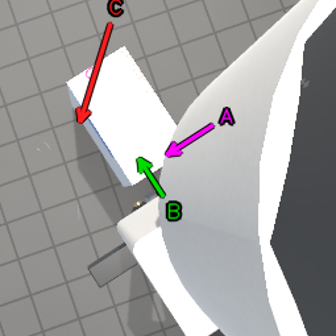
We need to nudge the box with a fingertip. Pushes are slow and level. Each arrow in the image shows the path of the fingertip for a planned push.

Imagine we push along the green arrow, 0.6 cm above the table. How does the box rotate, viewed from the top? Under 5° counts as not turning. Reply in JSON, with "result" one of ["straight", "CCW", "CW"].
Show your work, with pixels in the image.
The push goes from (162, 195) to (139, 159).
In the image, it goes mostly up.
The center of mass is at (123, 124). Projected to the push's height, it's at (121, 130).
The push's line passes through the center of mass.
Pushing up, through the center of mass, slides it with almost no turn.
Answer: {"result": "straight"}
